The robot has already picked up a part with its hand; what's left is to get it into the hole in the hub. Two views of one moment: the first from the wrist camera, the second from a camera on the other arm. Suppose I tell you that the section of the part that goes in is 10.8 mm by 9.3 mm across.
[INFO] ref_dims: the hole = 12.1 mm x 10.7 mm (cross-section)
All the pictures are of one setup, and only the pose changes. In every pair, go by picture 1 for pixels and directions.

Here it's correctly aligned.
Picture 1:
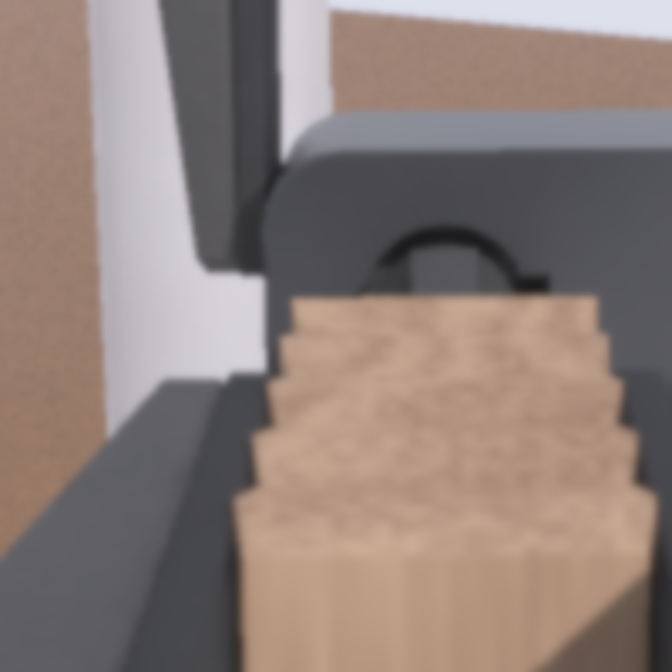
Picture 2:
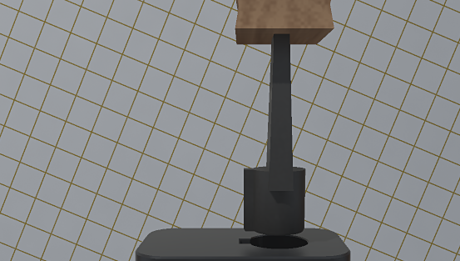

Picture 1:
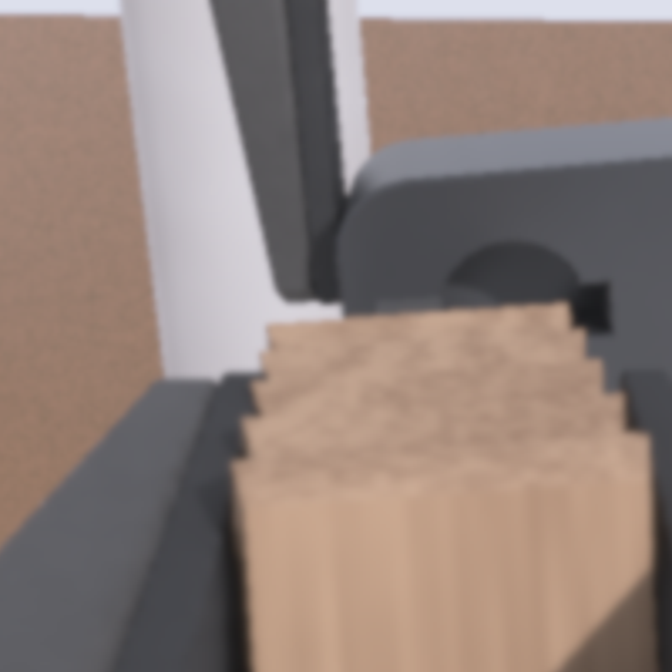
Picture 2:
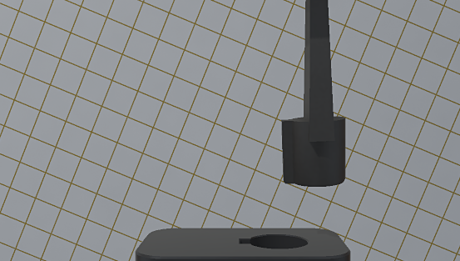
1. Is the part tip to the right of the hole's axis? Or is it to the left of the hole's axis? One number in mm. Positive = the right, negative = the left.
-7.0
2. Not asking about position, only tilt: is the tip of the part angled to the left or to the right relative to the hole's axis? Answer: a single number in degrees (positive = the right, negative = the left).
-2.3
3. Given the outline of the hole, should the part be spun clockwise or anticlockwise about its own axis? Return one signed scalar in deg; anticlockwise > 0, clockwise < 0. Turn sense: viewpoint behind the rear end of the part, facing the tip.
+1.7
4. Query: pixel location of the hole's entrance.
[512, 317]
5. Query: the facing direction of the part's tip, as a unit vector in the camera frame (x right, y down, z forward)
[-0.05, -0.04, 1.00]

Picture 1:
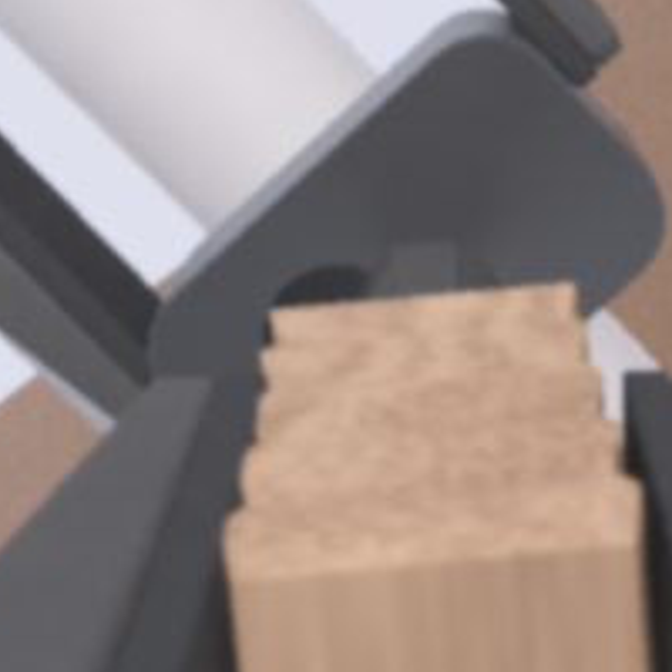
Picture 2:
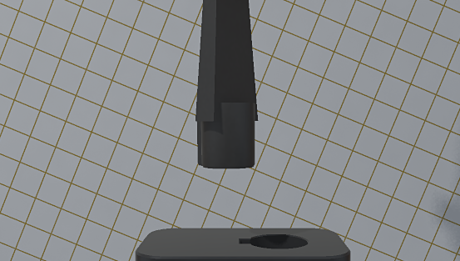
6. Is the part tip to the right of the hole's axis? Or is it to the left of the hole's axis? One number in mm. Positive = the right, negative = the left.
+6.7
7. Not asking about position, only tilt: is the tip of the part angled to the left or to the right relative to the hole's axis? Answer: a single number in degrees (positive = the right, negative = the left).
-0.8
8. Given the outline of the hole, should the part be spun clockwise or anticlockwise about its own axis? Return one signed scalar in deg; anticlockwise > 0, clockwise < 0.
+37.8
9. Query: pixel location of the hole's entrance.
[338, 340]
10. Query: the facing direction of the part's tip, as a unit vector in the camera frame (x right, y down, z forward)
[-0.03, -0.14, 0.99]

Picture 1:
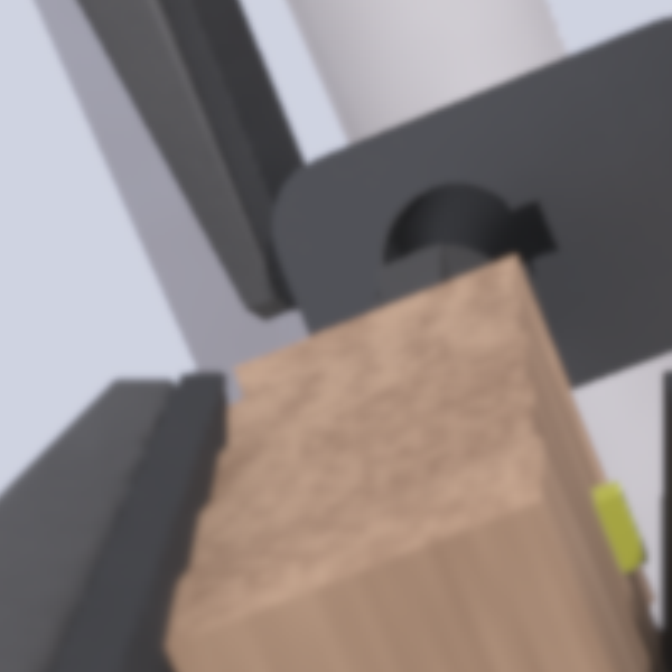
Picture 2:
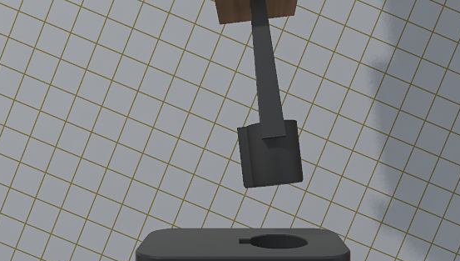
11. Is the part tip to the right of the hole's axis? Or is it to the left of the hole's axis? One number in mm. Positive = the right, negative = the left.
+0.8
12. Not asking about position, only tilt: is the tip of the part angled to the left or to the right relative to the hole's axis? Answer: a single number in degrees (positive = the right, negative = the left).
-9.7
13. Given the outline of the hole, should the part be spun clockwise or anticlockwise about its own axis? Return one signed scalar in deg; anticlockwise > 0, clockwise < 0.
+0.8
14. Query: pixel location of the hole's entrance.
[457, 262]
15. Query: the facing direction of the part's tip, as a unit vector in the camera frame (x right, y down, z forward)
[-0.01, -0.13, 0.99]

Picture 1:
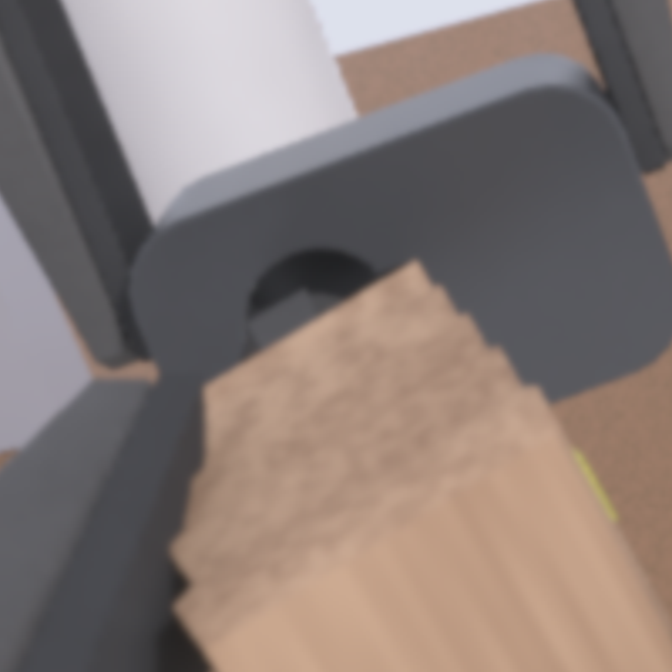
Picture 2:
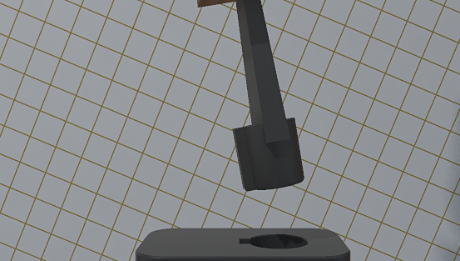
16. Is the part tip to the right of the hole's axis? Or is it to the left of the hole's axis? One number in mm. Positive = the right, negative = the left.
0.0
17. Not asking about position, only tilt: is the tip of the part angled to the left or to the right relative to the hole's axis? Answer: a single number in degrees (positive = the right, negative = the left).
-8.2
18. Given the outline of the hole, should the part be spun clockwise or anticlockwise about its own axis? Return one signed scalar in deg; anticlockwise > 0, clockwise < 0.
-8.4
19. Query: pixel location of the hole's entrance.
[321, 324]
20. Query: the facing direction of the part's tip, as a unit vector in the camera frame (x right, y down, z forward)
[-0.17, -0.06, 0.98]

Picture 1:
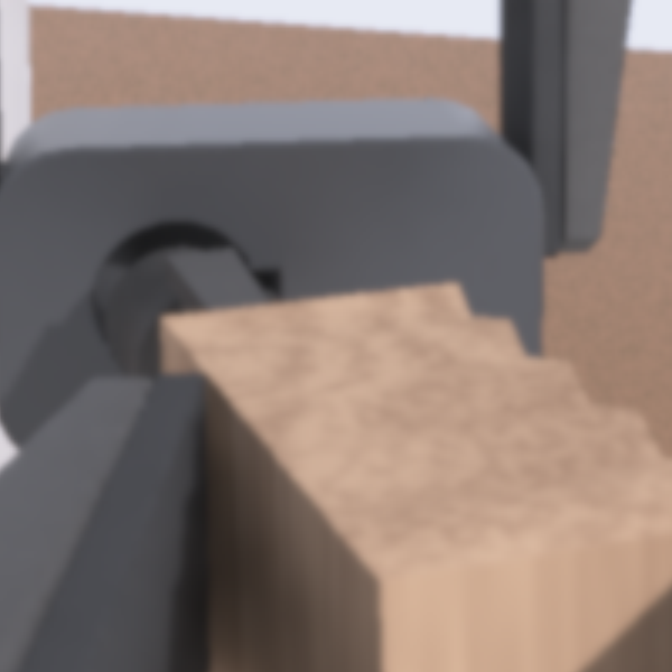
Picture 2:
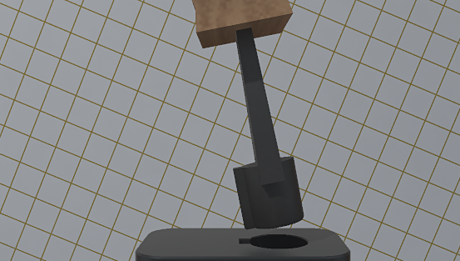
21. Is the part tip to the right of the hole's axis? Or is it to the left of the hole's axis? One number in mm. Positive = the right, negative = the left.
-0.1
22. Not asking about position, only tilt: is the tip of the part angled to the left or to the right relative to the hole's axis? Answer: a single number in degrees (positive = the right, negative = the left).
-11.0
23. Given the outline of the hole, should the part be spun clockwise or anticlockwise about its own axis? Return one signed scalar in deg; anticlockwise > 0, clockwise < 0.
-1.4
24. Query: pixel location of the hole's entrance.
[175, 302]
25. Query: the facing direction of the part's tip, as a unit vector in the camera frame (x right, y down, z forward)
[-0.34, -0.13, 0.93]
